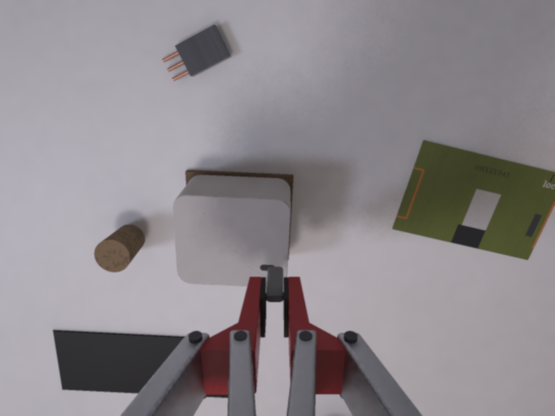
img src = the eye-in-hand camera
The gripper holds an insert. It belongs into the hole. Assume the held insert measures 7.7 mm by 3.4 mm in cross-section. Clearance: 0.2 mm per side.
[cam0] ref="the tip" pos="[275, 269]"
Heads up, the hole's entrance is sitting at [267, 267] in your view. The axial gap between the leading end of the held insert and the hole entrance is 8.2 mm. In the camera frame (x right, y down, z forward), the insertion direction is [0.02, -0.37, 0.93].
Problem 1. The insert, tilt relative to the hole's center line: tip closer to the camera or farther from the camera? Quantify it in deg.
0.0 degrees
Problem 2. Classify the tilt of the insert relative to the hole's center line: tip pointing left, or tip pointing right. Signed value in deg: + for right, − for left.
-0.9
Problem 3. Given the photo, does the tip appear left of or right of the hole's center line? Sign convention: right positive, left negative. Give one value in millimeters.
+4.0
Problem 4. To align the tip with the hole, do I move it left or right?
left
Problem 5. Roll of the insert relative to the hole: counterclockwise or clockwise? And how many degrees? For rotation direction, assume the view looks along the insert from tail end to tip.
counterclockwise, 2.4 degrees
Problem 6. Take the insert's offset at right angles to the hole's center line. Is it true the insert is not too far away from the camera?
Yes
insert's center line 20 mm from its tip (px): [274, 293]
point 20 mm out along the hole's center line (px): [265, 290]
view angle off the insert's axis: 31.5 degrees
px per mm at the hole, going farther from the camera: 1.7
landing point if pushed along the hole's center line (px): [275, 260]
